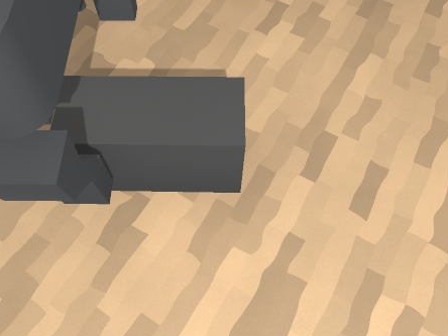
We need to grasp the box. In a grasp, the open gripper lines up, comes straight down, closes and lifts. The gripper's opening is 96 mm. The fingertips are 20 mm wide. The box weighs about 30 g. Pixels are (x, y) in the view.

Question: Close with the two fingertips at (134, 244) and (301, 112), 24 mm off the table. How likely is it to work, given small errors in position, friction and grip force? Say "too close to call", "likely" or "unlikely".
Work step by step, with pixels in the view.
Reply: Way in: clear.
The fingers overlap it by 22 mm from their tips.
They meet a corner or a slope.
That's too steep for friction to hold.
Answer: unlikely
